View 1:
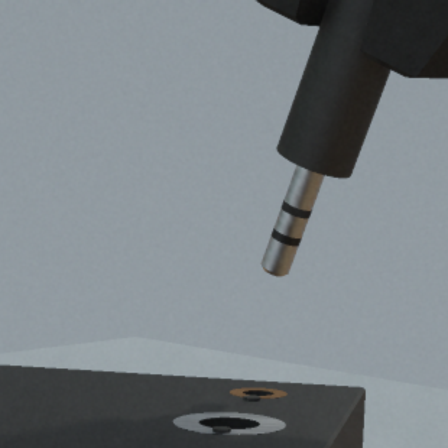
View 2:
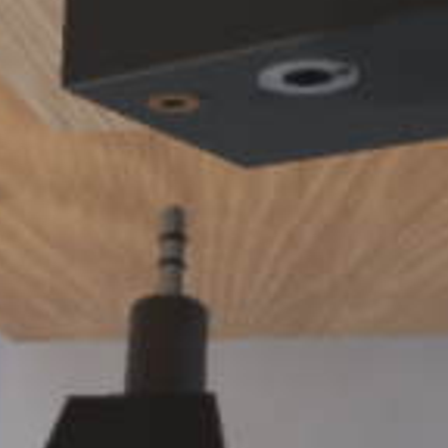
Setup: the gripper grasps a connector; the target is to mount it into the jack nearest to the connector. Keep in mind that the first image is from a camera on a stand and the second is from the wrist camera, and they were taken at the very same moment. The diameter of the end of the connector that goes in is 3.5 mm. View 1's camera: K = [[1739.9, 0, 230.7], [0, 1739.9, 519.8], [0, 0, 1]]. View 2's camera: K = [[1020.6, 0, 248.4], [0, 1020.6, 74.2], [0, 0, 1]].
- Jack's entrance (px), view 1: (258, 393)
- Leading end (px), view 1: (273, 272)
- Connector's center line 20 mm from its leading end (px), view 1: (332, 112)
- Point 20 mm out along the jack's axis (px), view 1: (264, 226)
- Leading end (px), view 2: (175, 210)
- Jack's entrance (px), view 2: (173, 103)
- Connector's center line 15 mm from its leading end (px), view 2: (168, 320)
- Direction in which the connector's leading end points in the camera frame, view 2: [0.00, -0.76, 0.65]
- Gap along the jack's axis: 15 mm
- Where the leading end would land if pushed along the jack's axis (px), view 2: (175, 99)
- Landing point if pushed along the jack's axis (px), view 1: (268, 395)
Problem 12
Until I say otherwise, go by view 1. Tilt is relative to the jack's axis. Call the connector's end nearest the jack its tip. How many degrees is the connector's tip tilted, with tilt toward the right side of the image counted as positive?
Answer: -17°
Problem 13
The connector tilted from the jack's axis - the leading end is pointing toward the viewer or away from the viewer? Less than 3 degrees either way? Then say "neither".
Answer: Away
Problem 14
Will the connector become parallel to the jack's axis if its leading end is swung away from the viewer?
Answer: No
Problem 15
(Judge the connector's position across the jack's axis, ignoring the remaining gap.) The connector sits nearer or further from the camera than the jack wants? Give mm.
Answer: Nearer, 1 mm.
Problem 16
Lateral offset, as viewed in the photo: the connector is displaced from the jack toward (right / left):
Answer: Right
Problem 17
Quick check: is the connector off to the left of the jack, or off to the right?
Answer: It's off to the right.
